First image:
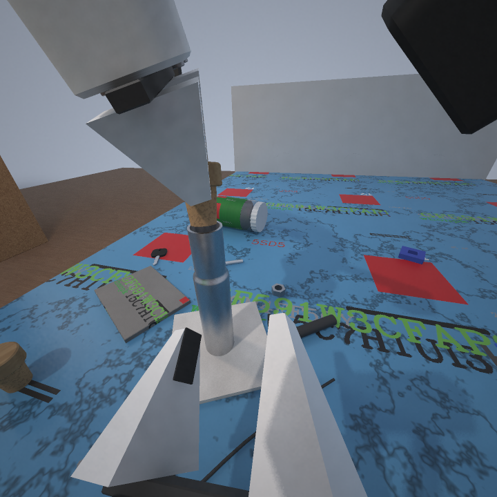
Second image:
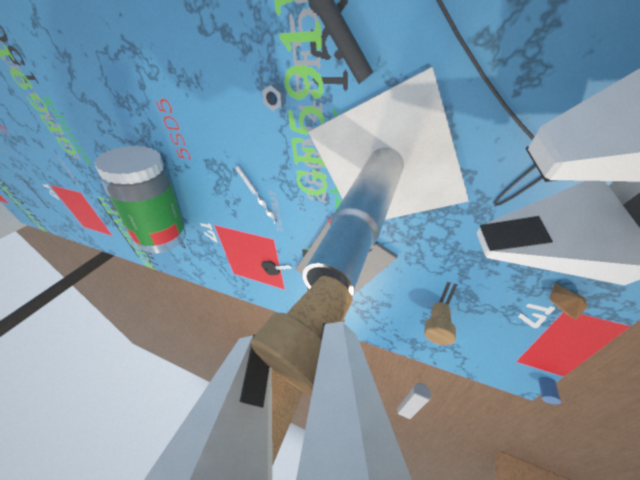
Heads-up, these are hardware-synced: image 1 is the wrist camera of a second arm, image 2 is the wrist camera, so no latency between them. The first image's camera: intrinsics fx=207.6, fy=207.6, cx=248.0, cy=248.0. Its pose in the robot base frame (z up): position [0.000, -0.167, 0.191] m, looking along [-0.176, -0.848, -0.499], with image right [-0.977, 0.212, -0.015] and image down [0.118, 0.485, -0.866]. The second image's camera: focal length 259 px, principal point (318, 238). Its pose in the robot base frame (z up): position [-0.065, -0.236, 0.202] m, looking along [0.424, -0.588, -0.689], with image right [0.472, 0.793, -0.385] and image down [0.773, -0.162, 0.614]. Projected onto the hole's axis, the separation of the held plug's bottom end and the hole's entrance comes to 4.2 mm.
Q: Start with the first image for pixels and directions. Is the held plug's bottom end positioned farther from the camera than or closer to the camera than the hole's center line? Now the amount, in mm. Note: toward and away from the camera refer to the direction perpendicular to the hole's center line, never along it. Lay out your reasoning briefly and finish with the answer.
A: The first image: tip at (203, 224), hole at (204, 226)
The second image: tip at (335, 290), hole at (327, 283)
Let g be the gap along the axis, d the offset away from the first image's camera, and s the offset to the right in the first image
s ≈ -0.5 mm
In the first image it looks 1.6 mm out along the axis: 0.92 g + 0.39 d = 1.6
In the second image it looks 4.4 mm across the axis (right is positive): -0.69 d - 0.73 s = 4.4
Solving: g = 4.2 mm, d = -5.8 mm
Final answer: Closer, 5.8 mm

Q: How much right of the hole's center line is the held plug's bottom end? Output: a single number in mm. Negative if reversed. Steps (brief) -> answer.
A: Tip at (203, 224), hole at (204, 226)
Gap along the axis ≈ 4.2 mm
Pushed straight in, it lands at (204, 229)
Its miss has a component of 0.7 px left
Scale that way ≈ 1.48 px/mm
Offset = 0.7 / 1.48 = 0.5 mm
Final answer: -0.5

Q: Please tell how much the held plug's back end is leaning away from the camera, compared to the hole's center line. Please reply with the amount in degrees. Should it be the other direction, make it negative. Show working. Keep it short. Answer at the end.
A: Tip at (203, 224)
10 mm back along its center line: (202, 208)
If it were straight, that would be at (202, 209)
The difference has a component of 1.1 px farther from the camera
At about 0.5 px/mm, that's 1.1 / 0.5 = 2.2 mm
Its back end leans asin(2.2 / 10) = 13° that way, so its tip points closer to the camera
Final answer: 13
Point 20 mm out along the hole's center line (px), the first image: (201, 198)
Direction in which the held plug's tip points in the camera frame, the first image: [0.05, 0.95, 0.31]
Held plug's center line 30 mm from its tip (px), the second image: (293, 351)
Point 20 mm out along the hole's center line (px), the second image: (309, 320)
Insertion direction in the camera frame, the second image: [0.39, -0.61, 0.69]
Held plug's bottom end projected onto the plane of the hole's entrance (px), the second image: (338, 283)

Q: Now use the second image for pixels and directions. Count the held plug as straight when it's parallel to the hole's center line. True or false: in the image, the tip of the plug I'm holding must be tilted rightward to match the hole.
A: False

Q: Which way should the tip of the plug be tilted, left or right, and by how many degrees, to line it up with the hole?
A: Left, 9 degrees

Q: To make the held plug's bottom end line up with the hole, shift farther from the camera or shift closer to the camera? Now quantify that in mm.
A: Farther, 3.9 mm
